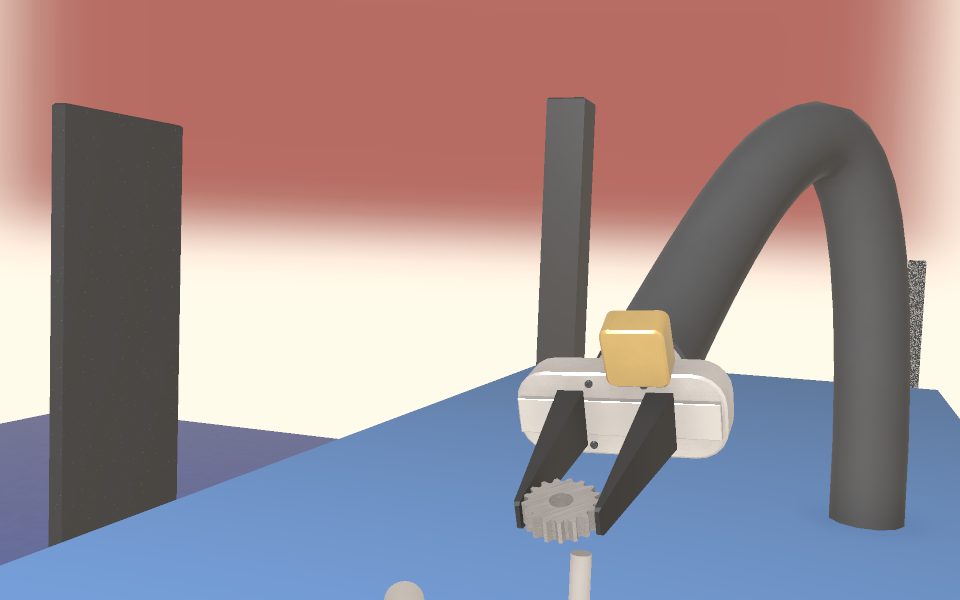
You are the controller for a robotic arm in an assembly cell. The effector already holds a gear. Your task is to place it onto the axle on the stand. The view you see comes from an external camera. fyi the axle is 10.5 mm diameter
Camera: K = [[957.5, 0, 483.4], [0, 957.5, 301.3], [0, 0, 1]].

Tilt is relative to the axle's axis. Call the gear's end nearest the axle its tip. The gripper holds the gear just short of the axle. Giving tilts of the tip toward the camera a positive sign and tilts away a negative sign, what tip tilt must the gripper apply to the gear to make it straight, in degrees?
+19°
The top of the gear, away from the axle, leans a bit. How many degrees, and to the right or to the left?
7° to the left
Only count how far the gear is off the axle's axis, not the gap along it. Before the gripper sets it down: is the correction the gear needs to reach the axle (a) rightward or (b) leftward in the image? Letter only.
a
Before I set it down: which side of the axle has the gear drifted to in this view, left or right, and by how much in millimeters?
Left, 9.7 millimeters
